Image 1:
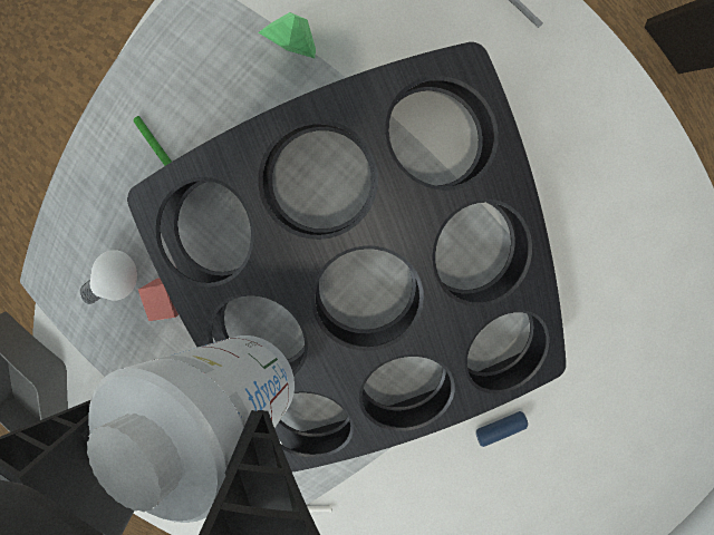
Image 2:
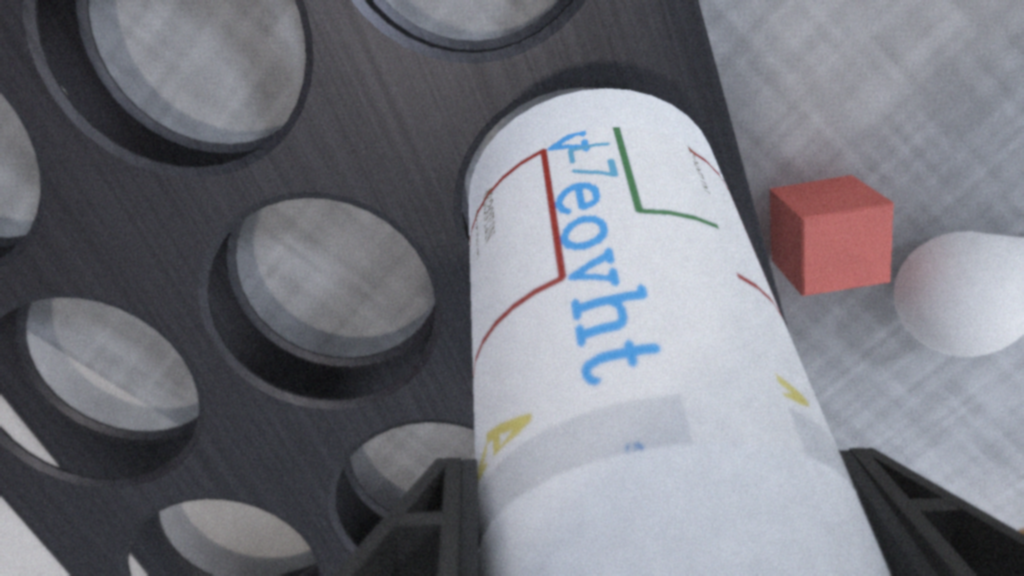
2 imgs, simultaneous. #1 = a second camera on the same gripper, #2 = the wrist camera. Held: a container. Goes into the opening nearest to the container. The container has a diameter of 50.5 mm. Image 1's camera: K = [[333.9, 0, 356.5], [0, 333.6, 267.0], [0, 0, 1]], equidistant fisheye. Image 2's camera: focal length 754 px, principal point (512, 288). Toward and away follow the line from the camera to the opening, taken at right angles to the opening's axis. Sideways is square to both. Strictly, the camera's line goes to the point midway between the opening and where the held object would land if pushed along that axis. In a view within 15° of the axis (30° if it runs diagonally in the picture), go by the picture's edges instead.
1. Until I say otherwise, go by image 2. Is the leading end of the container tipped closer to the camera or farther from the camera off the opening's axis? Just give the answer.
Closer
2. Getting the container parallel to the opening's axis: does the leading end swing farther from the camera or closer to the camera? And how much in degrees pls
Farther, 20°
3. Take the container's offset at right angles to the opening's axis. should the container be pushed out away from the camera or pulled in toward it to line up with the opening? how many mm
pushed out away from the camera, 11 mm
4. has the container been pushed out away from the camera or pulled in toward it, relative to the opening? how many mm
pulled in toward the camera, 11 mm
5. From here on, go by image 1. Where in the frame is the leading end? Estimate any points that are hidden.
(250, 380)
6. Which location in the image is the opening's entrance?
(256, 342)
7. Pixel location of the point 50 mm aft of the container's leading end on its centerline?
(211, 408)
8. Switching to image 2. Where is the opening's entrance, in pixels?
(580, 209)
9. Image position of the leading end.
(590, 192)
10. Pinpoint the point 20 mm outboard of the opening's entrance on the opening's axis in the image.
(590, 239)
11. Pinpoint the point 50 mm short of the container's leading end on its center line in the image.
(631, 384)
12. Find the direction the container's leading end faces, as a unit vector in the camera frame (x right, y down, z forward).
[-0.06, -0.71, 0.70]
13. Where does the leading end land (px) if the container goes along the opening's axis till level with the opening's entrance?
(579, 162)
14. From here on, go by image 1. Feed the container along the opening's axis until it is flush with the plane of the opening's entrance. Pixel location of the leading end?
(259, 359)
